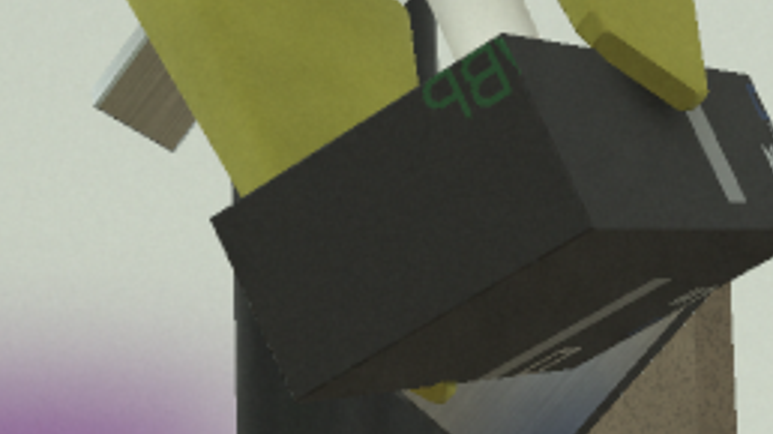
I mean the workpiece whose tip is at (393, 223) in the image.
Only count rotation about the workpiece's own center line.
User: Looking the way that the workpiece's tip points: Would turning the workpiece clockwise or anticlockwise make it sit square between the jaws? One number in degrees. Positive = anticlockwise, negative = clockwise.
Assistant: -19.3

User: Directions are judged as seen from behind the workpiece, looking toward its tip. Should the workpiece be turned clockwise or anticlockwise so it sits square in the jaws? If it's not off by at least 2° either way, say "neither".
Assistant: clockwise

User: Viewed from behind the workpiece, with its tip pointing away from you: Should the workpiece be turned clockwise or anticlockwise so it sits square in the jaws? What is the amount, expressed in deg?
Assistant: clockwise, 19.3°
